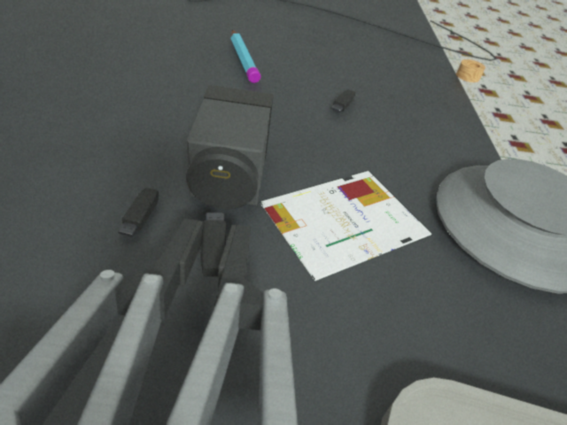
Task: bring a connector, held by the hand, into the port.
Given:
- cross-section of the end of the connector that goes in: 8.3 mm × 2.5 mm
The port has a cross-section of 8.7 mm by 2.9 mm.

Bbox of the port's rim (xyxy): [212, 171, 228, 176]
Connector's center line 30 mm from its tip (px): (213, 265)
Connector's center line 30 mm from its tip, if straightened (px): (201, 263)
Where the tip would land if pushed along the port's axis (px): (226, 171)
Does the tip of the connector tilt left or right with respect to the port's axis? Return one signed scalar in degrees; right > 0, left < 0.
-9
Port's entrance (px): (220, 174)
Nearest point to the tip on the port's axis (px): (208, 217)
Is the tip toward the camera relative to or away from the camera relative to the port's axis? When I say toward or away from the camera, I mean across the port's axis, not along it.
Toward
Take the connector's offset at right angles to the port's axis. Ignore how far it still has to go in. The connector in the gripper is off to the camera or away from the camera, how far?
To the camera, 3.0 mm.
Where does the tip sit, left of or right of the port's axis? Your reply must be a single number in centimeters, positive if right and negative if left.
0.26
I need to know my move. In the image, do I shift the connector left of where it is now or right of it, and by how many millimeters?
Left of it, 2.6 mm
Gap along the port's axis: 3.28 cm
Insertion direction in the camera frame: [0.07, -0.69, 0.72]
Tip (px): (214, 214)
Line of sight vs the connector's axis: 46°
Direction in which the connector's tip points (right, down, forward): [-0.09, -0.71, 0.70]
